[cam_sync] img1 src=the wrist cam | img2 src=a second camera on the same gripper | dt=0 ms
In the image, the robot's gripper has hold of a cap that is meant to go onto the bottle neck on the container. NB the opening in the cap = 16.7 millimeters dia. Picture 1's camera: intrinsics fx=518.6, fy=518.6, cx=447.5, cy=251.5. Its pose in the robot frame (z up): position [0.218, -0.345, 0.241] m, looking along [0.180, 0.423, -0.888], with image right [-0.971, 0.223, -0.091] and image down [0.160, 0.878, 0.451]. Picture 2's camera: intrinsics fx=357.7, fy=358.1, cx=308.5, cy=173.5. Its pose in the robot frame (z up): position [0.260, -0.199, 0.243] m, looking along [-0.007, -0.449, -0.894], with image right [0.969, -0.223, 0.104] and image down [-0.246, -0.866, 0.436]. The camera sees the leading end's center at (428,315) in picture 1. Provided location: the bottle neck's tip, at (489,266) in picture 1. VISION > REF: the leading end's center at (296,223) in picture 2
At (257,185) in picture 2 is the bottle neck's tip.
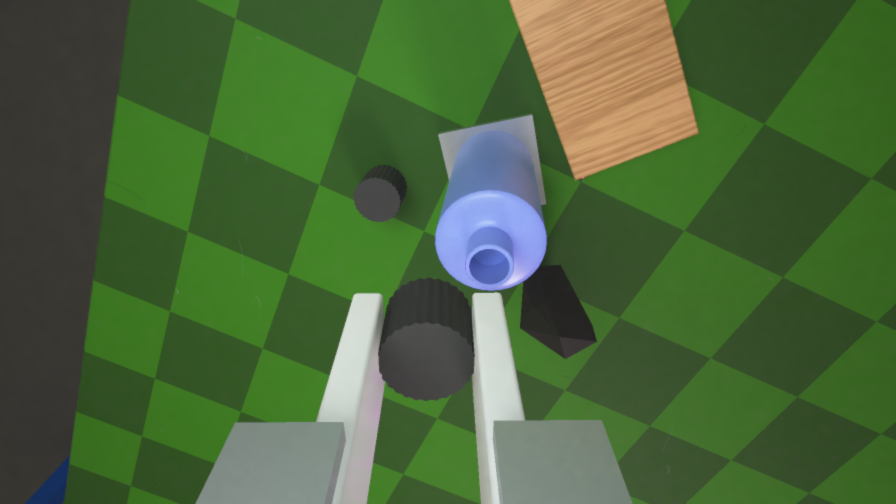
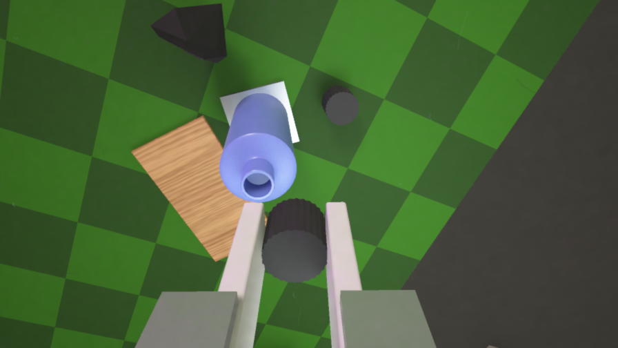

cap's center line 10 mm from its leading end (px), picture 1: (427,337)
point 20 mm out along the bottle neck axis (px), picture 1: (487,301)
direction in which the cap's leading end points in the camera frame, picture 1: [-0.01, -0.45, 0.90]
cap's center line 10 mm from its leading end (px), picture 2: (295,239)
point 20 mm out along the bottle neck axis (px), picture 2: (256,208)
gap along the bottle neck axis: 29.9 mm
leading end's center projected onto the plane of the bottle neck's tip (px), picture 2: (291,186)
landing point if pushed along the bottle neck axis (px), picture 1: (440,261)
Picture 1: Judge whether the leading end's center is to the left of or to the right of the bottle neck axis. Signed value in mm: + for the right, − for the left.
-15.1
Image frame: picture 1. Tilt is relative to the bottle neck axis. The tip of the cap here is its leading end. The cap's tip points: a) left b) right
a
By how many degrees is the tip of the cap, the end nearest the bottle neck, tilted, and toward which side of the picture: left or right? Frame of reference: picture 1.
6° to the left
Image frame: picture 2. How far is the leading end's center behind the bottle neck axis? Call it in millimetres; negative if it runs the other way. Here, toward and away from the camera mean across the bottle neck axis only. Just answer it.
+1.2
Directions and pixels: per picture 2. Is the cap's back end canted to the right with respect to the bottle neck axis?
no
